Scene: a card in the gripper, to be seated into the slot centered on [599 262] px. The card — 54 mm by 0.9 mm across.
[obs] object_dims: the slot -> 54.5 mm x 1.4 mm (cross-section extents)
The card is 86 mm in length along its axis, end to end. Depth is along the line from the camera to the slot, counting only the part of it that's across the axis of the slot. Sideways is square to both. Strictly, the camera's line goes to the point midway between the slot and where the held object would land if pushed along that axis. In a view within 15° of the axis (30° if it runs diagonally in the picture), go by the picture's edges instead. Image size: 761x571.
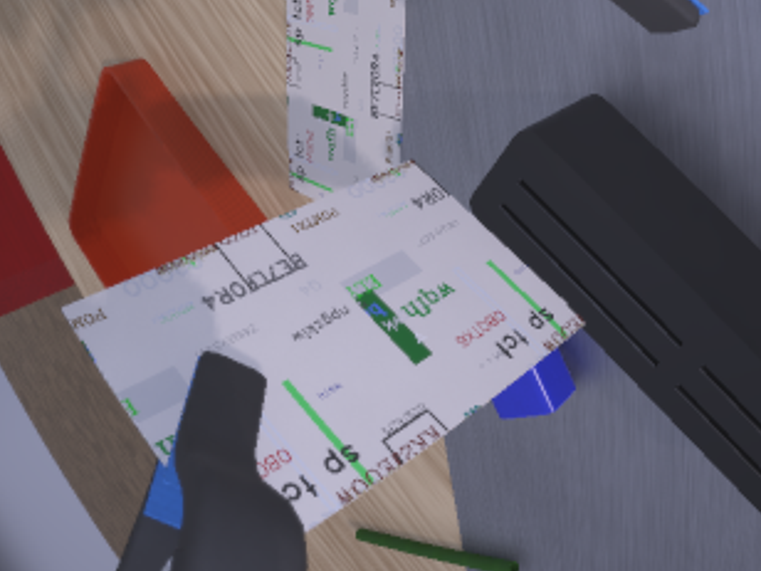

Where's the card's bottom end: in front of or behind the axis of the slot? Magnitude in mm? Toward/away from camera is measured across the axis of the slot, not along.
Behind, 2.2 mm
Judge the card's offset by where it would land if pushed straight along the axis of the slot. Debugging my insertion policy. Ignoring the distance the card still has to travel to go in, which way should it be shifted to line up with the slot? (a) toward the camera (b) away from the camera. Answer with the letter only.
a
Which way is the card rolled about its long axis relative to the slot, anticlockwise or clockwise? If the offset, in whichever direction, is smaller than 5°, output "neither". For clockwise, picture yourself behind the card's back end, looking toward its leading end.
Anticlockwise
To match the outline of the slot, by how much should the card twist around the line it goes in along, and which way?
Clockwise, 7°.
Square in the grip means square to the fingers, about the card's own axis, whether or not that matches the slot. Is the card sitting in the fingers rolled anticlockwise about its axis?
No
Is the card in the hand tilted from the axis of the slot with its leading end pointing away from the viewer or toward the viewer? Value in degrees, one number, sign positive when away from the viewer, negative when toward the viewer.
-5
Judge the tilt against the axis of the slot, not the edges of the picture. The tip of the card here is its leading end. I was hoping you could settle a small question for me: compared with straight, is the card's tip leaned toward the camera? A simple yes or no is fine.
Yes
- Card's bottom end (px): (495, 237)
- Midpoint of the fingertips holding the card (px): (220, 387)
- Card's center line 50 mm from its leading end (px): (317, 340)
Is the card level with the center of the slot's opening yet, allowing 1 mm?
No
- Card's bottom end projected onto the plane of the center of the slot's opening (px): (544, 204)
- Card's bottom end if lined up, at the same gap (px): (555, 302)
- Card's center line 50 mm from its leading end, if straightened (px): (333, 343)
